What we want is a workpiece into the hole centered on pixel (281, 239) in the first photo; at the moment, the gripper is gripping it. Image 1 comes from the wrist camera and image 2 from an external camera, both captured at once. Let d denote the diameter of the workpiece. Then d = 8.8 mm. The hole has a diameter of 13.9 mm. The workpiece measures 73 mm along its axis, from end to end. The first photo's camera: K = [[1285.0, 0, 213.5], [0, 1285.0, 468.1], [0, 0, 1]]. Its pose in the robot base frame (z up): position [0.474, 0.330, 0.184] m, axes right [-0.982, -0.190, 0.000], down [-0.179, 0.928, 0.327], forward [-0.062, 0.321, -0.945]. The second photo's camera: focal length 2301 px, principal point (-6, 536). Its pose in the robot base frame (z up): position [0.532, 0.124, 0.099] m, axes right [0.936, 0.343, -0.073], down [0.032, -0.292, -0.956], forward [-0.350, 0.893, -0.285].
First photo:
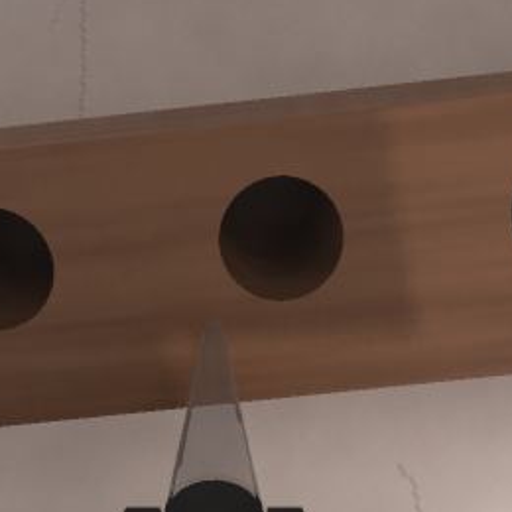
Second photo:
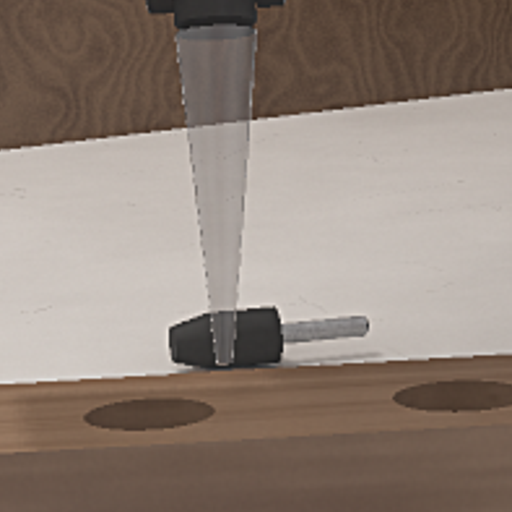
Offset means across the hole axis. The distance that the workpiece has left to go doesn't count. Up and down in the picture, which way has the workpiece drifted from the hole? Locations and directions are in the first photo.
Down
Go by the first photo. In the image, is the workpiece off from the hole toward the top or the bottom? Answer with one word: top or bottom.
bottom
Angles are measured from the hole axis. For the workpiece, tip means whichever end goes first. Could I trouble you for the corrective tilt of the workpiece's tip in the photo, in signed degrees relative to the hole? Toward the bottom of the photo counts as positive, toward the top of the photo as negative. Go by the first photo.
+15.1°
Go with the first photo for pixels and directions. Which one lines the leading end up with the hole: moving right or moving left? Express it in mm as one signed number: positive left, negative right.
-7.5
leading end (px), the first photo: (213, 325)
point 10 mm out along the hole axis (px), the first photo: (286, 254)
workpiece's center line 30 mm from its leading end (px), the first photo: (213, 479)
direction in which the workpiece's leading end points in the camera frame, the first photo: [0.00, -0.56, 0.83]
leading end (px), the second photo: (224, 363)
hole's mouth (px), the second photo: (149, 413)
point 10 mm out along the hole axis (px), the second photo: (144, 320)
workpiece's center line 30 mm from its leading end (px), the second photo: (217, 84)
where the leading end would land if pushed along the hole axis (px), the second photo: (225, 391)
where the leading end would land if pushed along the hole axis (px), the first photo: (213, 319)
